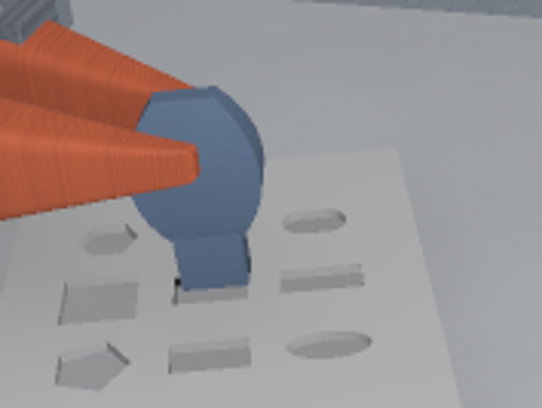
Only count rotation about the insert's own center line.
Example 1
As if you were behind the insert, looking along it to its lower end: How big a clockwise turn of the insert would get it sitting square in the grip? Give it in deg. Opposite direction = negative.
15
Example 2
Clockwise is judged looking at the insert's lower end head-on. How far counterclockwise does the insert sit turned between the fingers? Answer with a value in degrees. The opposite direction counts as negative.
-15
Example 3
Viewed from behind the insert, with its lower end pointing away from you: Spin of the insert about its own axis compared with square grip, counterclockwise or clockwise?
Counterclockwise
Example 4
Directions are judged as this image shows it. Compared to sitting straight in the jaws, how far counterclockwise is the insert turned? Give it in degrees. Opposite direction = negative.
15
